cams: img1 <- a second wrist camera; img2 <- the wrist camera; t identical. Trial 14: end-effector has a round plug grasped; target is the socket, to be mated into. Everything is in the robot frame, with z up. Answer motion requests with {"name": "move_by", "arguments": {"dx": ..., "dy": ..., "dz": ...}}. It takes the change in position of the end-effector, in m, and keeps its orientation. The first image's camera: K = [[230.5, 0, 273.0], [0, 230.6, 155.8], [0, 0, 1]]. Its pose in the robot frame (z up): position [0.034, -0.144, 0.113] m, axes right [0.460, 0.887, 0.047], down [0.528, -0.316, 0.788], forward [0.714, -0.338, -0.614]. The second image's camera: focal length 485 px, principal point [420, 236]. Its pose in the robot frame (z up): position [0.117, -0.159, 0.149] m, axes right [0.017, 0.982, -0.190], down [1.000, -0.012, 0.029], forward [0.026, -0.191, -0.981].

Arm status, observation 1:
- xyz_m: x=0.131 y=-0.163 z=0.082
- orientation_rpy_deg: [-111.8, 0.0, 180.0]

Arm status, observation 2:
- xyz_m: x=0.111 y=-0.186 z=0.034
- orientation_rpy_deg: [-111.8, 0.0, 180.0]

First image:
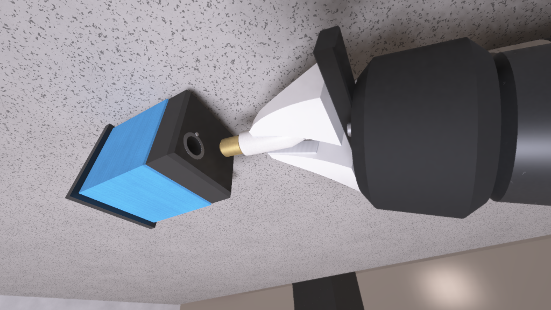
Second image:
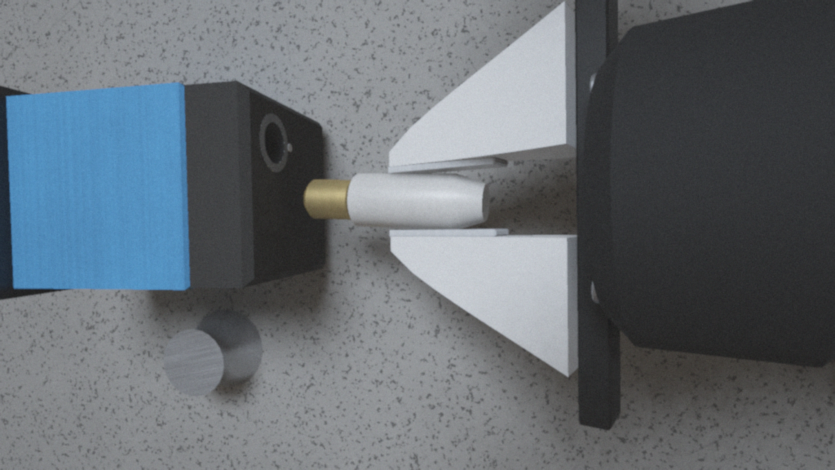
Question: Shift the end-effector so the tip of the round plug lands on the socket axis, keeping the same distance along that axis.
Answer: {"name": "move_by", "arguments": {"dx": -0.014, "dy": 0.000, "dz": 0.005}}
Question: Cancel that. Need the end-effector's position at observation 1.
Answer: x=0.131 y=-0.163 z=0.082
